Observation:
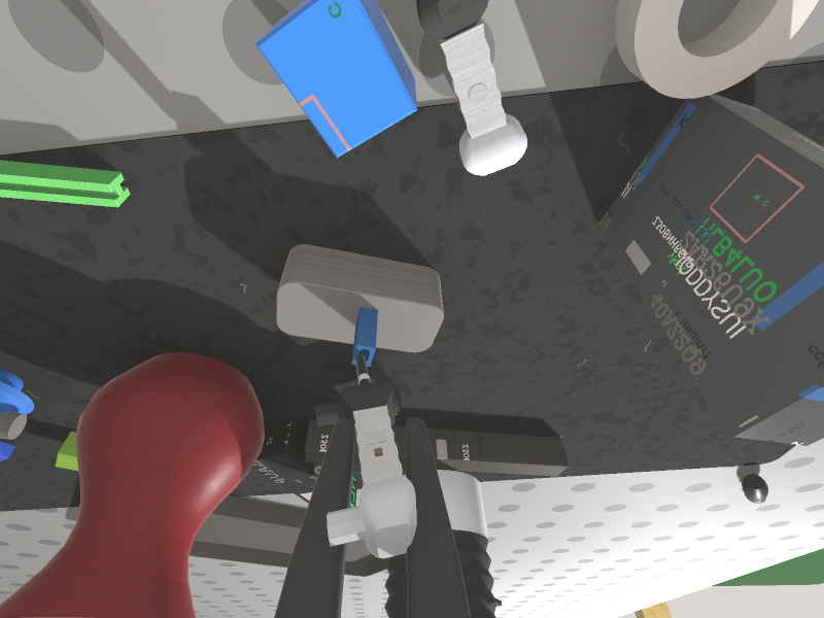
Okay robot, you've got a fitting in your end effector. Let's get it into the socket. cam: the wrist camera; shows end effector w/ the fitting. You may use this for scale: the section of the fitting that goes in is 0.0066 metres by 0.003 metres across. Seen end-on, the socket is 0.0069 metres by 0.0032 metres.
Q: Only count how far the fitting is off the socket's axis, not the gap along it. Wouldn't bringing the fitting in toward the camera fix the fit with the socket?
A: Yes
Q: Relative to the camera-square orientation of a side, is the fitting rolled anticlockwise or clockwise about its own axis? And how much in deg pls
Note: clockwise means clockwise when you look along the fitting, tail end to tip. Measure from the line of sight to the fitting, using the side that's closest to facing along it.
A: 3° clockwise
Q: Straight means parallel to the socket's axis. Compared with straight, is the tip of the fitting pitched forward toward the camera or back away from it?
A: The tip is pitched back away from the camera.
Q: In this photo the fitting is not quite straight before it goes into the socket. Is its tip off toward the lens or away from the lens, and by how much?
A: Away from the lens, 18°
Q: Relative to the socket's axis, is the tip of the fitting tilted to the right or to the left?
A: left
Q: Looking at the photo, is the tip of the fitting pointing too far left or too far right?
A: It's pointing too far left.
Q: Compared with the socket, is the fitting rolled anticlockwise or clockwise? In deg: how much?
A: 15° anticlockwise
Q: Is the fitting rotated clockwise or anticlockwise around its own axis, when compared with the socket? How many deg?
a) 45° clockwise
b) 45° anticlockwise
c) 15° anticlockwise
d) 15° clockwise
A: c
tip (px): (360, 362)
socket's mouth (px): (363, 356)
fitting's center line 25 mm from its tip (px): (371, 422)
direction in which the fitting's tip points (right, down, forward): [-0.22, -0.47, 0.85]
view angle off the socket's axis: 53°
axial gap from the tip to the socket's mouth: 1.1 mm
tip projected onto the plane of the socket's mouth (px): (360, 359)
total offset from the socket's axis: 2.0 mm
